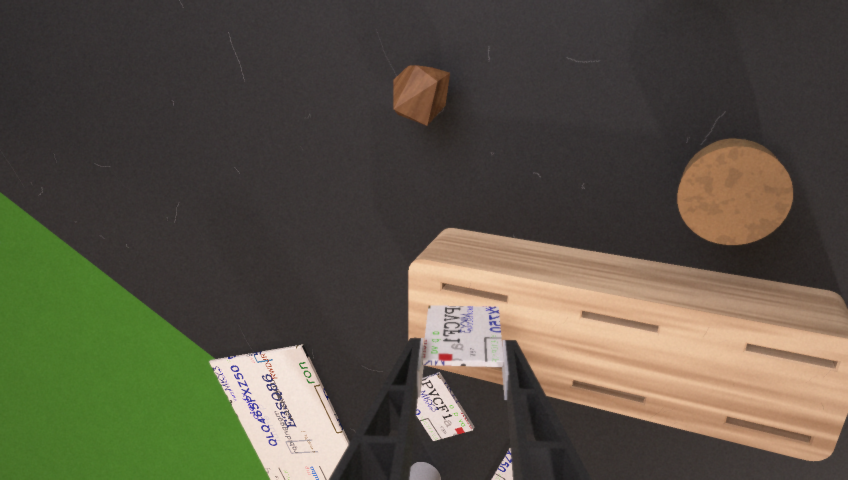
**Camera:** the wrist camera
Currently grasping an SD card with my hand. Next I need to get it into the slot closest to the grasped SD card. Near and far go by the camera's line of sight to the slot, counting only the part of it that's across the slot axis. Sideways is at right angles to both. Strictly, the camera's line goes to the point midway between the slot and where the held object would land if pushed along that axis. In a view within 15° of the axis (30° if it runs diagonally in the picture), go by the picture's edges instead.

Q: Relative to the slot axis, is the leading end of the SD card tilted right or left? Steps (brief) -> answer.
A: Leading end at (463, 308)
30 mm back along its center line: (462, 359)
If it were straight, that would be at (431, 355)
The difference has a component of 28.1 px right
At about 3.36 px/mm, that's 28.1 / 3.36 = 8.4 mm
Its back end leans asin(8.4 / 30) = 16° that way, so its leading end points left
Answer: left
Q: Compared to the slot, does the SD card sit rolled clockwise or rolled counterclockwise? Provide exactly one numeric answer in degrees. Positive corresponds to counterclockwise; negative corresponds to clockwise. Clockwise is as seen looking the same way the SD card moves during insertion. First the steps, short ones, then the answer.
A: Across its leading end, its midline runs from (428, 307) to (498, 309)
Matched to the slot, that would run from (428, 306) to (498, 309)
So it's rolled about 1° counterclockwise
Answer: 1
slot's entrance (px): (473, 293)
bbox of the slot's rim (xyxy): [441, 283, 507, 303]
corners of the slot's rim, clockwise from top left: (441, 283), (507, 296), (506, 303), (441, 289)
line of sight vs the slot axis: 33°
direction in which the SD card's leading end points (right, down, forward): [0.06, -0.41, 0.91]
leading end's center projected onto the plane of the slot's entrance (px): (473, 293)
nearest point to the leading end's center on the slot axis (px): (463, 308)
